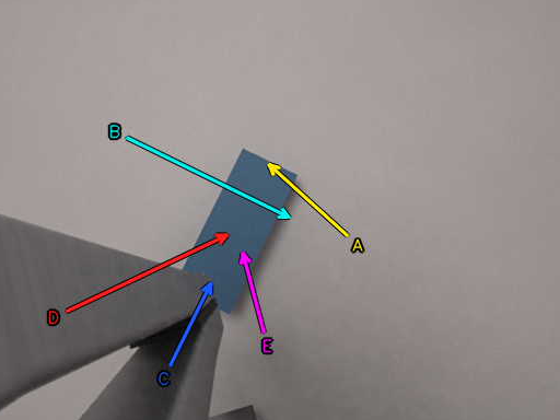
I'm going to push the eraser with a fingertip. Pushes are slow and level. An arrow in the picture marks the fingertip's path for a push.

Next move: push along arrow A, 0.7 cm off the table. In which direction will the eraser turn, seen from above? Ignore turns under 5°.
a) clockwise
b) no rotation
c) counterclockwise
c
